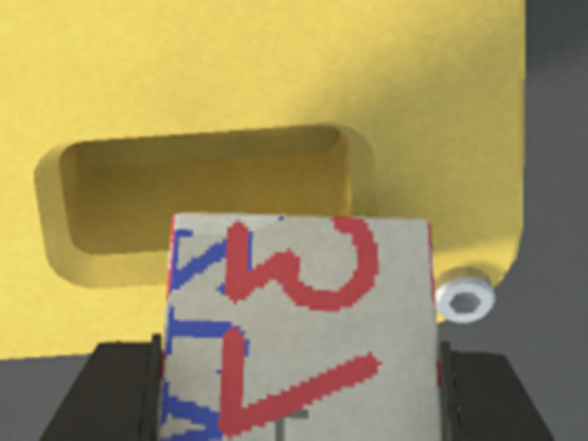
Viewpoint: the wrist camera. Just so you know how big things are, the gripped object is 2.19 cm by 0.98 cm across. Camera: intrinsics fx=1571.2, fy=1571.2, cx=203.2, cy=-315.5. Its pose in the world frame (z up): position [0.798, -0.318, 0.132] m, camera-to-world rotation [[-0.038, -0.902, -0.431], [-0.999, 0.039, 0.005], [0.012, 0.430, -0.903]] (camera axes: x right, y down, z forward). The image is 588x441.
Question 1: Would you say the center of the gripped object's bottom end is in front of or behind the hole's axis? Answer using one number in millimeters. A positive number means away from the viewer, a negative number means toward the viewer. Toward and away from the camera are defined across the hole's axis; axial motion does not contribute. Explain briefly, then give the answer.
Leading end at [300, 242], hole at [207, 207]
Gap along the axis ≈ 2.1 mm
Pushed straight in, it lands at [299, 224]
Its miss has a component of 21.1 px away from the viewer
Scale that way ≈ 8.65 px/mm
Offset = 21.1 / 8.65 = 2.4 mm
Answer: 2.4
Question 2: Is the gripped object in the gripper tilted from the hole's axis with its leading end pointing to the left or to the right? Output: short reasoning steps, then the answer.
Leading end at [300, 242]
10 mm back along its center line: [300, 355]
If it were straight, that would be at [309, 334]
The difference has a component of 9.7 px to the left
At about 12.31 px/mm, that's 9.7 / 12.31 = 0.8 mm
Its rear end leans asin(0.8 / 10) = 5° that way, so its leading end points to the right
Answer: Right
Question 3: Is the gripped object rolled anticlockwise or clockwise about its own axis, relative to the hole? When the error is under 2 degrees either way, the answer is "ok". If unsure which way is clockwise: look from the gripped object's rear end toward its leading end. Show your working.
Across its leading end, its midline runs from [180, 238] to [422, 245]
Matched to the hole, that would run from [181, 241] to [422, 242]
So it's rolled about 3° clockwise
Answer: Clockwise
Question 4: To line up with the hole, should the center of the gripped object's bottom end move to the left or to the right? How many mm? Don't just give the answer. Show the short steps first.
Leading end at [300, 242], hole at [207, 207]
Gap along the axis ≈ 2.1 mm
Pushed straight in, it lands at [299, 224]
Its miss has a component of 90.6 px to the right
Scale that way ≈ 11.44 px/mm
Offset = 90.6 / 11.44 = 7.9 mm
Answer: Left, 7.9 mm
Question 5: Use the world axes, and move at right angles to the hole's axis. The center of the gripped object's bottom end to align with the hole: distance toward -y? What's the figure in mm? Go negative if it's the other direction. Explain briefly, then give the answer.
Move to the right ≈ -7.9 mm, along [0.02, -1.00, 0.00]
Move away from the viewer ≈ -2.4 mm, along [-1.00, -0.02, 0.00]
y: -7.9 × -1.0 + -2.4 × -0.02 = 7.9 mm
Answer: -7.9
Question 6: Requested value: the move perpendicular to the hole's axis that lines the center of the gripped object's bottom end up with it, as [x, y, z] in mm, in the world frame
[2.3, 8.0, 0.0]
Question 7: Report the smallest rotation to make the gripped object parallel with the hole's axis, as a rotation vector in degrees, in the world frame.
[4, 16, 0]
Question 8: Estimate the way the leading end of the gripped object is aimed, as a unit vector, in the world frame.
[0.27, -0.07, -0.96]
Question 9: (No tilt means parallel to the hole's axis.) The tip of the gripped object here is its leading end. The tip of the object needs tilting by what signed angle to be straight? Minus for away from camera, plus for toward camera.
-16°
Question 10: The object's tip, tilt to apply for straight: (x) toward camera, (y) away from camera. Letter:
y
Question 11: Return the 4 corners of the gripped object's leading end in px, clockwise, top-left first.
[178, 211], [424, 218], [419, 271], [183, 264]
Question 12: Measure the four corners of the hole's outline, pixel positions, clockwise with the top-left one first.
[53, 159], [350, 138], [355, 254], [71, 274]
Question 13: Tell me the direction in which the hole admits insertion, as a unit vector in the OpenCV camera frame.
[-0.01, -0.43, 0.90]
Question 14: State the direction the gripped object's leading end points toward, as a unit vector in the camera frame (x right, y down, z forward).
[0.05, -0.66, 0.75]
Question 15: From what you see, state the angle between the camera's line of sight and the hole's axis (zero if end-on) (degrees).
44 degrees
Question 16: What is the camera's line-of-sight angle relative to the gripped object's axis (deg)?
61 degrees
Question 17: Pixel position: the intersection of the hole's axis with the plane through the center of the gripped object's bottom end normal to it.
[207, 225]
